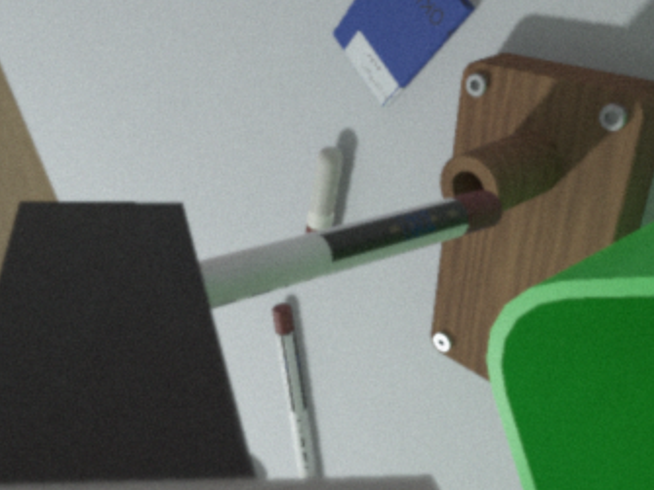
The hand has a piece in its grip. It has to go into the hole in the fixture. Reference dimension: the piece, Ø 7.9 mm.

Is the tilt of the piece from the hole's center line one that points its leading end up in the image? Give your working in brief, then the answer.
Leading end at (487, 208)
50 mm back along its center line: (300, 259)
If it were straight, that would be at (298, 292)
The difference has a component of 29.3 px up in the image
At about 5.94 px/mm, that's 29.3 / 5.94 = 4.9 mm
Its rear end leans asin(4.9 / 50) = 6° that way, so its leading end points down in the image
Final answer: no

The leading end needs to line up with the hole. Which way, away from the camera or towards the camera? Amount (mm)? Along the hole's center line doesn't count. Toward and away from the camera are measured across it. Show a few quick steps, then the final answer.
Leading end at (487, 208), hole at (467, 188)
Gap along the axis ≈ 8.5 mm
Pushed straight in, it lands at (514, 196)
Its miss has a component of 38.9 px towards the camera
Scale that way ≈ 3.89 px/mm
Offset = 38.9 / 3.89 = 10.0 mm
Final answer: away, 10.0 mm

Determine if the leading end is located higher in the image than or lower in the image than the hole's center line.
lower

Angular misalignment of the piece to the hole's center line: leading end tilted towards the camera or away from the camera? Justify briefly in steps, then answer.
Leading end at (487, 208)
50 mm back along its center line: (300, 259)
If it were straight, that would be at (298, 292)
The difference has a component of 13.7 px towards the camera
At about 3.4 px/mm, that's 13.7 / 3.4 = 4.0 mm
Its rear end leans asin(4.0 / 50) = 5° that way, so its leading end points away from the camera
Final answer: away

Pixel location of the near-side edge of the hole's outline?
(481, 182)

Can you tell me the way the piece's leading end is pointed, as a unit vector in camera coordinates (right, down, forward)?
[0.85, -0.19, 0.50]
